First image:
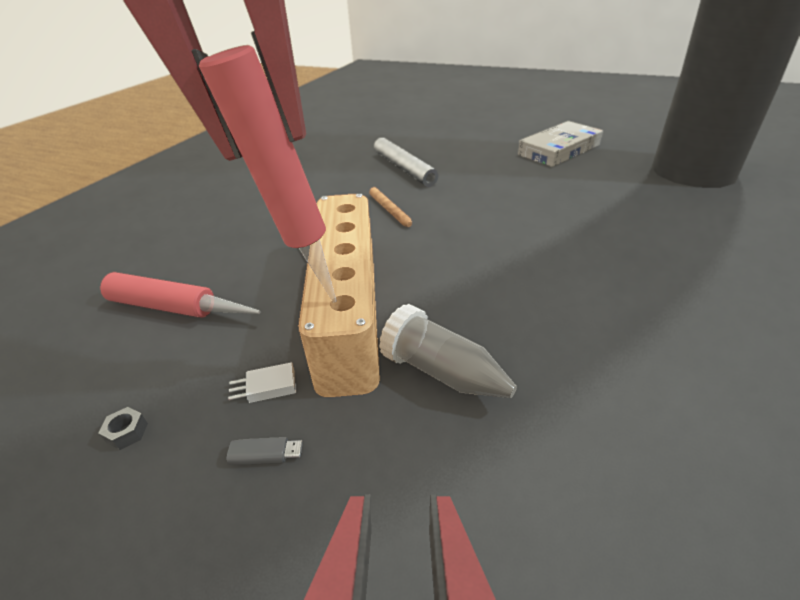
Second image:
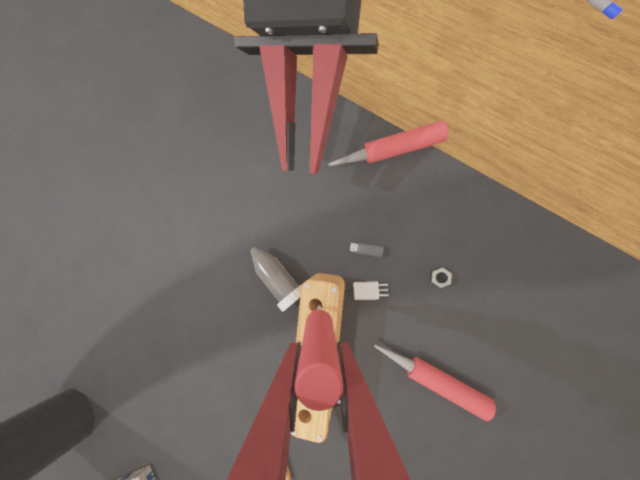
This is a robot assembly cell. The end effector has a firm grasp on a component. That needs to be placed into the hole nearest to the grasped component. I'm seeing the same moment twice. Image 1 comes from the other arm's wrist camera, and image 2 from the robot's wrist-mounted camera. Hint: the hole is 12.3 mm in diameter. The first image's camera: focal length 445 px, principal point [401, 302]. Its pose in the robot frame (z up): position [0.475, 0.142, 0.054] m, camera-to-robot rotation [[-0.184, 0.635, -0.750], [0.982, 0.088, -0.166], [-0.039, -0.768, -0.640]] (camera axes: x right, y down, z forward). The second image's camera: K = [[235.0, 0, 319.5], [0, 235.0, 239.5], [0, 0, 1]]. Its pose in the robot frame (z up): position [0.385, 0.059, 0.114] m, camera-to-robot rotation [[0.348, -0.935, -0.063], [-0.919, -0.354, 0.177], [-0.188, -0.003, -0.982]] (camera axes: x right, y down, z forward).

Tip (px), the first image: [334, 301]
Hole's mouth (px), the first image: [342, 303]
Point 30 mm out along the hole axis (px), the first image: [334, 250]
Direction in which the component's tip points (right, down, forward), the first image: [0.23, 0.73, 0.64]
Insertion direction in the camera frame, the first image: [0.04, 0.77, 0.64]
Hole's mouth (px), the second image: [315, 305]
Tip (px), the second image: [319, 306]
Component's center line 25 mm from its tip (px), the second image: [319, 316]
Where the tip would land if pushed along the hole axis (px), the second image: [319, 306]
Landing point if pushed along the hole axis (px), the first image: [335, 303]

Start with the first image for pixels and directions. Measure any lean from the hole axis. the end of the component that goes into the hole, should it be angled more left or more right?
left

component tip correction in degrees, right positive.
-11
